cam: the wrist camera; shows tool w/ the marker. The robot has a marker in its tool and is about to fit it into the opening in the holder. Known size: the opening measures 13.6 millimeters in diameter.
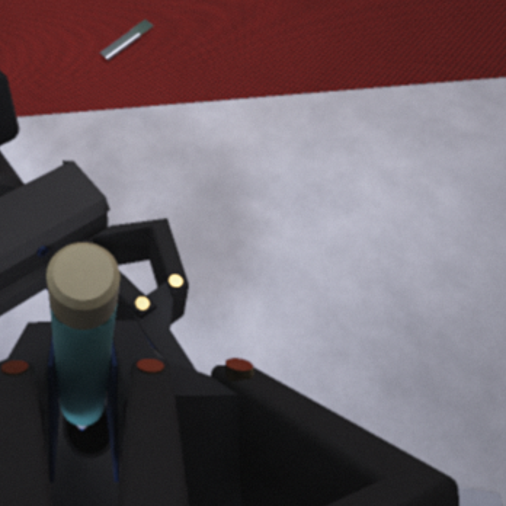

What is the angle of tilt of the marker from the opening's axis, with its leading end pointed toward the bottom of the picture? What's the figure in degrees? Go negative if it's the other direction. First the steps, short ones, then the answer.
Leading end at [82, 427]
50 mm back along its center line: [82, 362]
If it were straight, that would be at [80, 384]
The difference has a component of 22.0 px toward the top of the picture
At about 5.4 px/mm, that's 22.0 / 5.4 = 4.1 mm
Its back end leans asin(4.1 / 50) = 5° that way, so its leading end points toward the bottom of the picture
Answer: 5
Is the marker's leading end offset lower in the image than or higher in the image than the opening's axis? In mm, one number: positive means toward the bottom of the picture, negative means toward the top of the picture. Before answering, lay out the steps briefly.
Leading end at [82, 427], opening at [89, 424]
Gap along the axis ≈ 0.2 mm
Pushed straight in, it lands at [82, 428]
Its miss has a component of 3.6 px toward the bottom of the picture
Scale that way ≈ 4.15 px/mm
Offset = 3.6 / 4.15 = 0.9 mm
Answer: 0.9
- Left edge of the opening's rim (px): [66, 424]
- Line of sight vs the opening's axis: 9°
